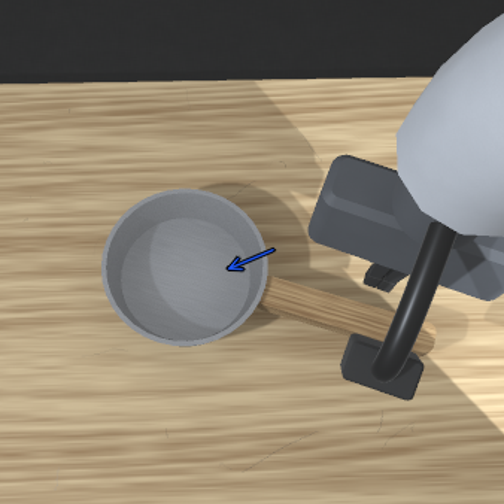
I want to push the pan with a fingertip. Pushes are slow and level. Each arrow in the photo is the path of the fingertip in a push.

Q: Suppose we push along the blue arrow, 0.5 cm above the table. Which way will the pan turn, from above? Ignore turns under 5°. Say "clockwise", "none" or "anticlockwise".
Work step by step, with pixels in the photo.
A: The push goes from (273, 249) to (229, 268).
In the photo, it goes mostly left.
The center of mass is at (201, 278).
The push's line passes through the center of mass.
Pushing left, through the center of mass, slides it with almost no turn.
Answer: none
